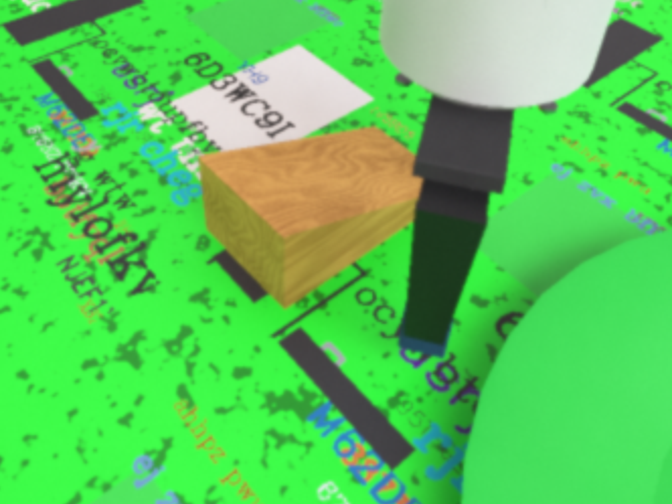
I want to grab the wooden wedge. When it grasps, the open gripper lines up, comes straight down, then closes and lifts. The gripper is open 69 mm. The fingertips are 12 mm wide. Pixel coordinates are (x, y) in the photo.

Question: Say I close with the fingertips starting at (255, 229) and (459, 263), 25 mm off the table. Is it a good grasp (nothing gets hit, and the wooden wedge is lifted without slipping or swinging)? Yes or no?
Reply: No
